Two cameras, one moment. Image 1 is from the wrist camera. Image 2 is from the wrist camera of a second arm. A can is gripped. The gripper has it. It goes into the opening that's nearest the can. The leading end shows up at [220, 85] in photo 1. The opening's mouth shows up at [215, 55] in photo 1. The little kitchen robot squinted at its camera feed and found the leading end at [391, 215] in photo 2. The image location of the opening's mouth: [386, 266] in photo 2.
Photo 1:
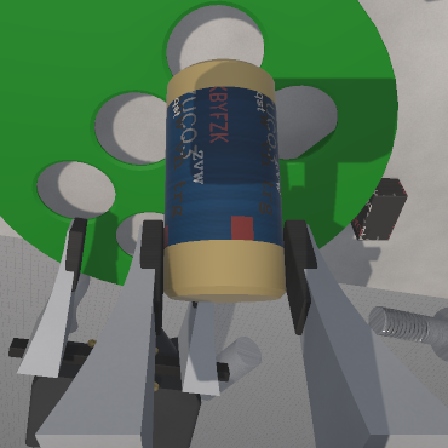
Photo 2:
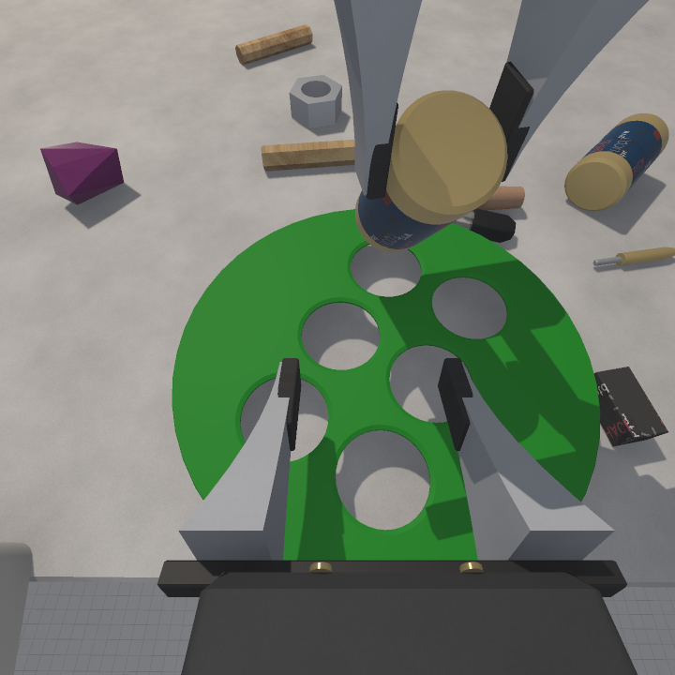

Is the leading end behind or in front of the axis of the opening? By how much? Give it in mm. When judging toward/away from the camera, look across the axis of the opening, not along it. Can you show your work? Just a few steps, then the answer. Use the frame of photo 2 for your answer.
Photo 2: leading end at [391, 215], opening at [386, 266]
Photo 1: leading end at [220, 85], opening at [215, 55]
Let g be the gap along the axis, d the offset away from photo 2's camera, and s the offset to the right in photo 2
s ≈ -2.1 mm
In photo 2 it looks 25.3 mm out along the axis: 0.64 g + 0.76 d + 0.01 s = 25.3
In photo 1 it looks 10.3 mm out along the axis: 0.42 g - 0.76 d + 0.49 s = 10.3
Solving: g = 34.6 mm, d = 4.2 mm
=> 4.2 mm behind
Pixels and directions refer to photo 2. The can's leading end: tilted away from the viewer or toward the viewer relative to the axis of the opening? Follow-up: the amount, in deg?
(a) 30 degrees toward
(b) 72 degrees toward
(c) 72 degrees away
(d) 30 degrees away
d
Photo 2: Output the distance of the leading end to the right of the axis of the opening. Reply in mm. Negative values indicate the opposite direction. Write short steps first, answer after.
Leading end at [391, 215], opening at [386, 266]
Gap along the axis ≈ 34.4 mm
Pushed straight in, it lands at [383, 260]
Its miss has a component of 3.7 px to the left
Scale that way ≈ 1.73 px/mm
Offset = 3.7 / 1.73 = 2.1 mm
=> -2.1
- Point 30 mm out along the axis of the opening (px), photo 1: [219, 91]
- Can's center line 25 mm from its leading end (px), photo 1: [221, 151]
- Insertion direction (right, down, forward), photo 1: [0.00, -0.65, 0.76]
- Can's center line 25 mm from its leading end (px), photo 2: [406, 199]
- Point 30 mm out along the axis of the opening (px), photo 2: [393, 228]
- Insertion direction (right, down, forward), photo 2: [-0.01, 0.48, 0.88]
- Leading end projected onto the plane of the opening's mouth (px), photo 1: [215, 45]
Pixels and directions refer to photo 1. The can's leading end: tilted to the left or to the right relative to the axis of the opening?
Right
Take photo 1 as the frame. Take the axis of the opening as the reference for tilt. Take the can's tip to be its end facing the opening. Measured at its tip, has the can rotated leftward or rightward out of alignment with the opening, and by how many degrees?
Rightward, 6°
